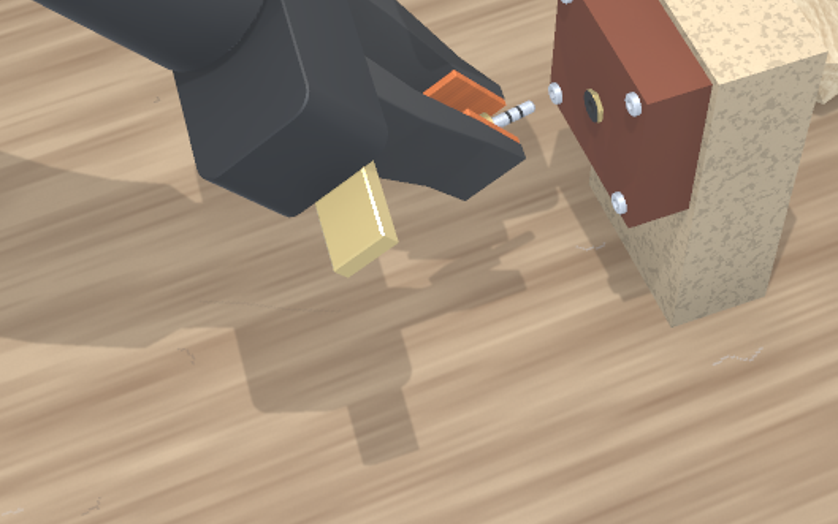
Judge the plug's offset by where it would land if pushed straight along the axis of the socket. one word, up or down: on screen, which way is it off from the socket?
up
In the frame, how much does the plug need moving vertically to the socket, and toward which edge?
5 mm, toward the bottom edge
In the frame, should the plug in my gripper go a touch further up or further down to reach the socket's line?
down
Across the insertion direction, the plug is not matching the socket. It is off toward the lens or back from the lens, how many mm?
Toward the lens, 8 mm.
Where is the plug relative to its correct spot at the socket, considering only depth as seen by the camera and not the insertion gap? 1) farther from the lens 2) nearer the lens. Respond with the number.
2
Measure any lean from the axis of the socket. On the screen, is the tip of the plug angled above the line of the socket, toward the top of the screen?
Yes
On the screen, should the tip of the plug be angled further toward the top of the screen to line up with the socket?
No
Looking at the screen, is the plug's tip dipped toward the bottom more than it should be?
No
